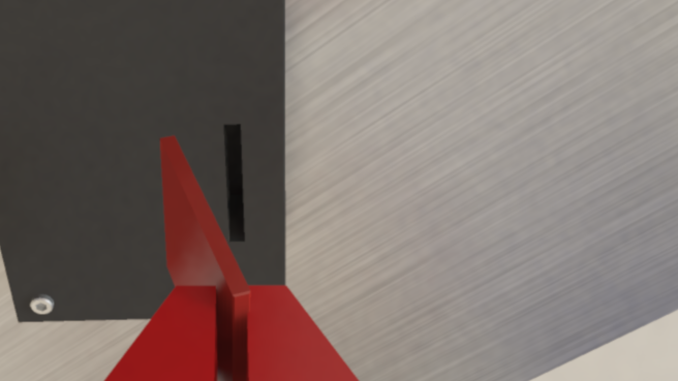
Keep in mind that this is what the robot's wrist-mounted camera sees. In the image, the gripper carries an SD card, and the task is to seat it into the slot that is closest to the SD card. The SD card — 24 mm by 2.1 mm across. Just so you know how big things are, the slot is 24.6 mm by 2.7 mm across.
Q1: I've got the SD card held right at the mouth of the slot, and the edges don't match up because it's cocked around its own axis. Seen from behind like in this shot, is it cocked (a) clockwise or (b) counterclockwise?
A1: a
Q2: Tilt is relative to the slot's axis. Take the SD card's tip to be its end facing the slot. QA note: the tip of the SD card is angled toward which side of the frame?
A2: Left
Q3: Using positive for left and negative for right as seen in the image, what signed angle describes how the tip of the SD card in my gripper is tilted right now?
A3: 18°
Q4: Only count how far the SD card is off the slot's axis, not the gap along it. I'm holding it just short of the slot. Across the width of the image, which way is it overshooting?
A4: To the left.
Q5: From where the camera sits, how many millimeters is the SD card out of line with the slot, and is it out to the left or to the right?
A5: 9.9 mm, to the left
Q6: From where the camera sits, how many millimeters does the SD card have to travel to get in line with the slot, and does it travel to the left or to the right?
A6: 9.9 mm, to the right
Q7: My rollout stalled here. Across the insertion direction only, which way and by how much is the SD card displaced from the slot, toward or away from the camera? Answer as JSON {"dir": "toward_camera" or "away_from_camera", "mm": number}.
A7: {"dir": "toward_camera", "mm": 8.0}
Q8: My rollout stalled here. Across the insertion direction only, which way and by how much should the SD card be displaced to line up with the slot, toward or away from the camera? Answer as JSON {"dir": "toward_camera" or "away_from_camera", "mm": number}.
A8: {"dir": "away_from_camera", "mm": 8.0}
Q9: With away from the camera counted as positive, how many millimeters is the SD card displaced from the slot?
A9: -8.0 mm
